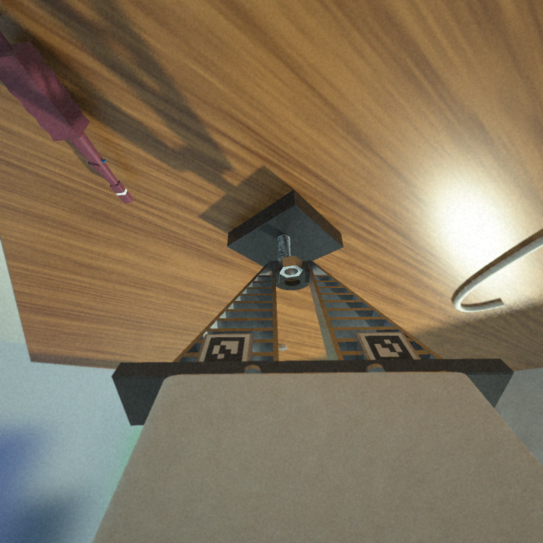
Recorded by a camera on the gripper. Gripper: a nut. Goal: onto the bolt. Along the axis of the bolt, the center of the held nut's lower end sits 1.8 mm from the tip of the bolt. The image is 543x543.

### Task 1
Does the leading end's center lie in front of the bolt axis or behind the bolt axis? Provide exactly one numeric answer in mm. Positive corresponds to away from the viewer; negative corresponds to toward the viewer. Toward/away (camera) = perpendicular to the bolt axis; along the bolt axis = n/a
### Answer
0.0
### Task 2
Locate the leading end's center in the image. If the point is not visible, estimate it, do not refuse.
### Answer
[290, 262]
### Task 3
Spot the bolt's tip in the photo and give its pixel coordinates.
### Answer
[284, 259]
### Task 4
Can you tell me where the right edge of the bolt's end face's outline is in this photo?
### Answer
[290, 259]
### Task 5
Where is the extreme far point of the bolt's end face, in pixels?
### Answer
[284, 263]
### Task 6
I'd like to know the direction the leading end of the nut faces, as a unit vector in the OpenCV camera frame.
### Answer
[-0.05, -0.86, 0.51]
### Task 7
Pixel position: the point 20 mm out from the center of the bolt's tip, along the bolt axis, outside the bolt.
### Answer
[285, 289]
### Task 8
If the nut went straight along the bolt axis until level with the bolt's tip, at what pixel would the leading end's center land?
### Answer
[290, 259]
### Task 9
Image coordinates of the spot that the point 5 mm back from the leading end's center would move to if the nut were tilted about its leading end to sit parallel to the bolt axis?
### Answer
[290, 269]
